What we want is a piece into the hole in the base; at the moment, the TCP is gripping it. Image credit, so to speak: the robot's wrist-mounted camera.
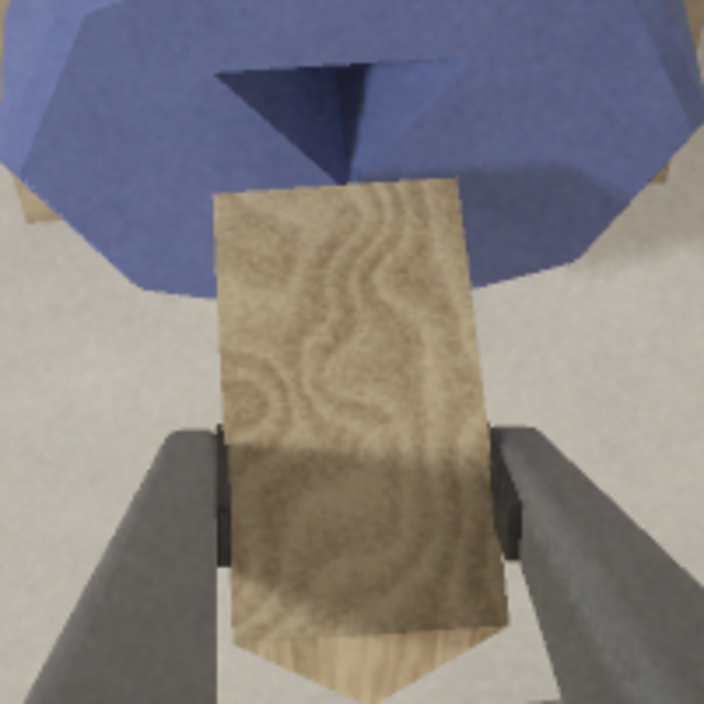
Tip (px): (336, 223)
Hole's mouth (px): (345, 109)
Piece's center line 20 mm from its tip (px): (352, 420)
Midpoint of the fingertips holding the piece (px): (352, 448)
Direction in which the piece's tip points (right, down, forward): [-0.04, -0.89, 0.45]
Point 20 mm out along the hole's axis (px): (362, 298)
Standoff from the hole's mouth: 9 mm
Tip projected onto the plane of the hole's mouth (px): (329, 143)
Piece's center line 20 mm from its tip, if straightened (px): (351, 420)
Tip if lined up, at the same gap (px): (353, 191)
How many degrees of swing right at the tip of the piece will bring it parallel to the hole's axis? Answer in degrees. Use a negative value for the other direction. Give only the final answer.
0
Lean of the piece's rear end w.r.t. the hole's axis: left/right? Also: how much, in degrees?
0 degrees
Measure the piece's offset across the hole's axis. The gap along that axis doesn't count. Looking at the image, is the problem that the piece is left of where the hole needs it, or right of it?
It's left of it.
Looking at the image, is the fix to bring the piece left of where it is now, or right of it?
The fix is to bring it right.
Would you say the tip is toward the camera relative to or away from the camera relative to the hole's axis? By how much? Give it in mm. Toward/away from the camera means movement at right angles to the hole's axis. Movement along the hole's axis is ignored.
Away, 5 mm
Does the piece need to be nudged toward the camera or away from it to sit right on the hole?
Toward it
